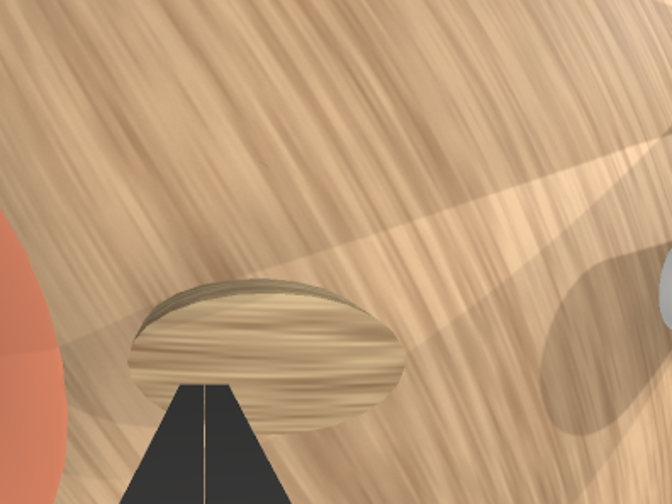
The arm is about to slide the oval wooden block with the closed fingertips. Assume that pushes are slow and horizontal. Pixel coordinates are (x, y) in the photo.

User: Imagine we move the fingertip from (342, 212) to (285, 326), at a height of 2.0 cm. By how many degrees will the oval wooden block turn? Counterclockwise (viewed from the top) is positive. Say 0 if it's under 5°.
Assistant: 0
